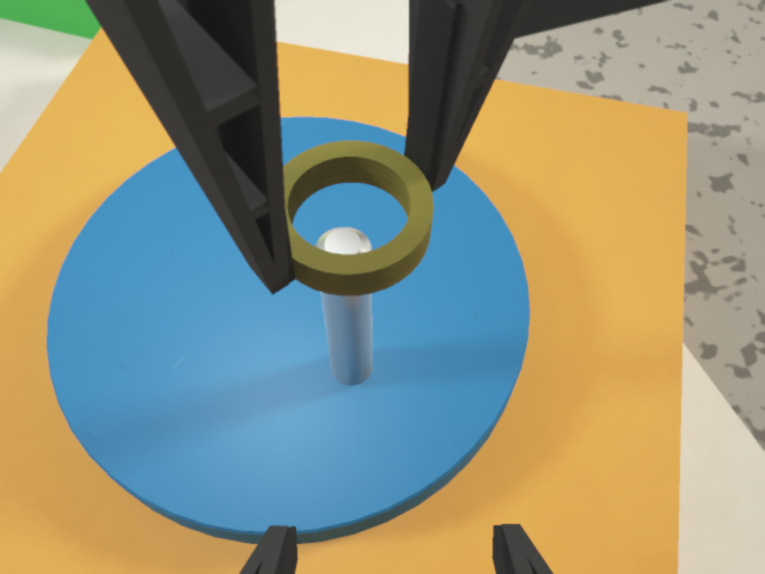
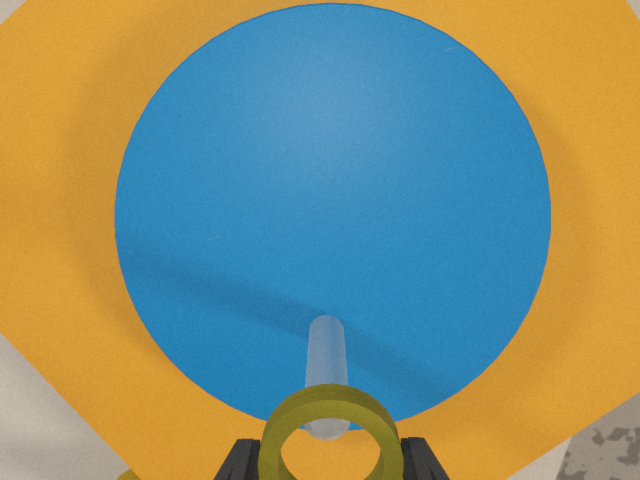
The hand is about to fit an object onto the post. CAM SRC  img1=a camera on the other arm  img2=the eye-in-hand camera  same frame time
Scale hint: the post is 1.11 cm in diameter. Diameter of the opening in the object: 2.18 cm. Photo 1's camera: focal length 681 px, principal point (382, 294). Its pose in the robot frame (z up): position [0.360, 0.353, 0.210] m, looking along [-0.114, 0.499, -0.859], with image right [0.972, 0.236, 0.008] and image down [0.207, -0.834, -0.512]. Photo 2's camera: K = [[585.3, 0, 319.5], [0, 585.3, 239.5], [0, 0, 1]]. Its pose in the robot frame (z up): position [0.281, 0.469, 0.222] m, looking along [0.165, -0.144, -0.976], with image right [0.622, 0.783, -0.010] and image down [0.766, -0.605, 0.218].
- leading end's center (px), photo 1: (350, 227)
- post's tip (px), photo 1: (342, 243)
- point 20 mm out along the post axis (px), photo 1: (337, 176)
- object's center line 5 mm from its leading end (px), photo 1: (349, 211)
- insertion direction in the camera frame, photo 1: [-0.01, 0.51, 0.86]
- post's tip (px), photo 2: (326, 423)
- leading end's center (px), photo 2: (330, 446)
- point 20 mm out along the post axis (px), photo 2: (326, 477)
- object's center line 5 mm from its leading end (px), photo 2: (330, 459)
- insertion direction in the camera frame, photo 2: [0.01, -0.22, 0.98]
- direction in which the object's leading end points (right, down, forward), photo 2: [0.01, -0.22, 0.98]
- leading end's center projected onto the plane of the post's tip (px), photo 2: (330, 430)
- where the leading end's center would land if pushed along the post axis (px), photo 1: (351, 247)
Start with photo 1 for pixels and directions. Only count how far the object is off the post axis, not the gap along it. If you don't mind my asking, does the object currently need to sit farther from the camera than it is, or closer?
farther
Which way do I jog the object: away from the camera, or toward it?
away
